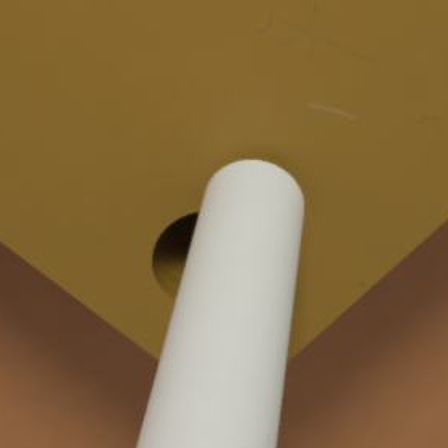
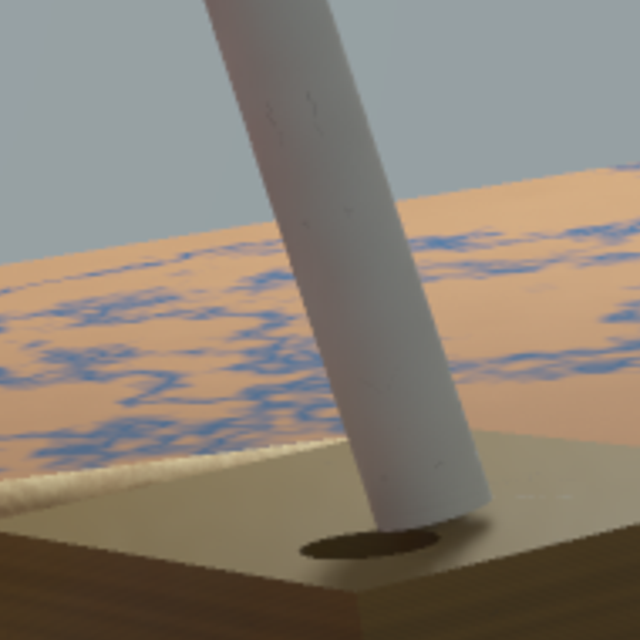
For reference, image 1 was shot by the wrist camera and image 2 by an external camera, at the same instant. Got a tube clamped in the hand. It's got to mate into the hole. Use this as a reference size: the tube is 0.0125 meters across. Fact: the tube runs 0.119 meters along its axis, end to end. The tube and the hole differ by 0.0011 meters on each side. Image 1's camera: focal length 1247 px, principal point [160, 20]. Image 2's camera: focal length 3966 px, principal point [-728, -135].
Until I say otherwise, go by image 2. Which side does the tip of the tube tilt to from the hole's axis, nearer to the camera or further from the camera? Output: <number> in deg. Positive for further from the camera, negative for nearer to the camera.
-1
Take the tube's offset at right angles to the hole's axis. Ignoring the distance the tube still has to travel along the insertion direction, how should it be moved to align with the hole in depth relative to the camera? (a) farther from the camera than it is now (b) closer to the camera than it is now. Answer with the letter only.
b
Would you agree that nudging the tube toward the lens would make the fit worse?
No
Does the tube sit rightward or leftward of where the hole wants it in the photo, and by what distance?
Rightward, 7.1 mm
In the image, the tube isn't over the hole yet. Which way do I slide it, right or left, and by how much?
Left, 7.1 mm
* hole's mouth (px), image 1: [208, 260]
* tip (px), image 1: [253, 204]
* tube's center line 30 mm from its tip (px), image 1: [225, 352]
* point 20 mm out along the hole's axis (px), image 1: [215, 356]
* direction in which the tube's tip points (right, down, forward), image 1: [0.17, -0.37, 0.92]
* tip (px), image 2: [434, 513]
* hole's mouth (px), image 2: [369, 544]
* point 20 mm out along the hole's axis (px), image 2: [341, 356]
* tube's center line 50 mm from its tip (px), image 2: [286, 65]
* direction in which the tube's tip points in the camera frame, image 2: [0.30, 0.95, -0.07]
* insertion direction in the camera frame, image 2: [0.15, 0.99, -0.01]
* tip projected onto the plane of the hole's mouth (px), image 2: [436, 524]
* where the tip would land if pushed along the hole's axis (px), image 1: [253, 199]
